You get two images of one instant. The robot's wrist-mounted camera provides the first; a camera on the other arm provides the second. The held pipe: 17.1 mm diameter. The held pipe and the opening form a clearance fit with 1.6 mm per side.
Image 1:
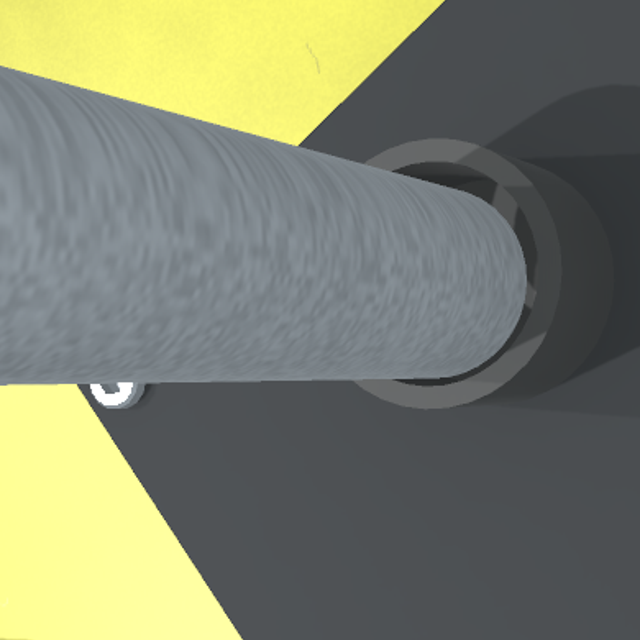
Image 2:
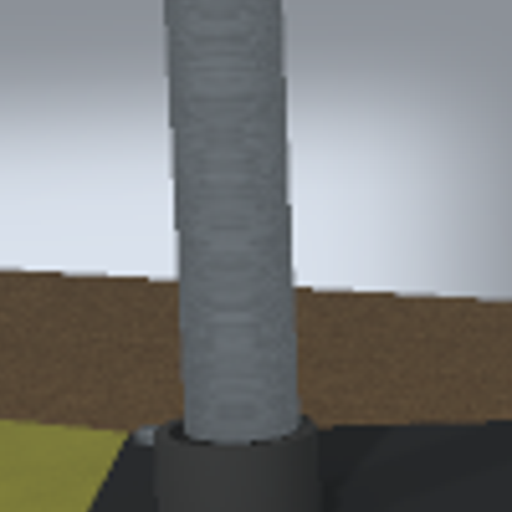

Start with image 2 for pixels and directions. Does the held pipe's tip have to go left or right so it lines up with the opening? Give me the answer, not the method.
left

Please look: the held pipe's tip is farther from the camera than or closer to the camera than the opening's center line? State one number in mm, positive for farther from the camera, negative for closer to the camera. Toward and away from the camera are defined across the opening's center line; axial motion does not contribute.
0
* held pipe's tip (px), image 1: [433, 283]
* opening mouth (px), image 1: [427, 274]
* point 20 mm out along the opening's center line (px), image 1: [330, 260]
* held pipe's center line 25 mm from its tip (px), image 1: [307, 267]
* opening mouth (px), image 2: [235, 428]
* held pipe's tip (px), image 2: [242, 427]
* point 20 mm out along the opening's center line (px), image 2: [229, 298]
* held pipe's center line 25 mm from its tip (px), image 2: [235, 264]
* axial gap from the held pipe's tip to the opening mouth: 0 mm
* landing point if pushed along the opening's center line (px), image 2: [242, 428]
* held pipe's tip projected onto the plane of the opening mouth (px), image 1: [434, 283]
